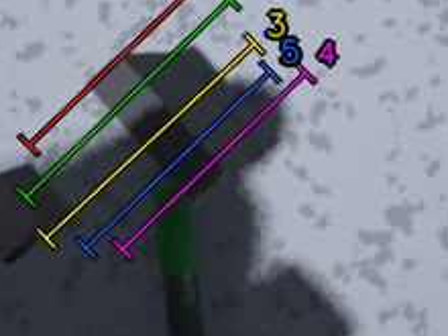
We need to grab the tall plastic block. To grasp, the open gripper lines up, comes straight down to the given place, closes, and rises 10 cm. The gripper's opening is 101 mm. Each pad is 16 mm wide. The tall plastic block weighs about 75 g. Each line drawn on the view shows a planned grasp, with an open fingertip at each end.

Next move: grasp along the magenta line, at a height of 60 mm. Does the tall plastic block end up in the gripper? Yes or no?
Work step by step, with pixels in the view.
Open fingertips: (122, 249) and (305, 73)
Way in: clear.
The fingers overlap it by 25 mm from their tips.
Width at the pads: 15 mm
Once gripped, the pads press on it head-on.
Weight: about 75 g
Center of mass: (185, 116), 25 mm horizontally from the middle of where it's gripped
The pads can hold that.
Answer: Yes
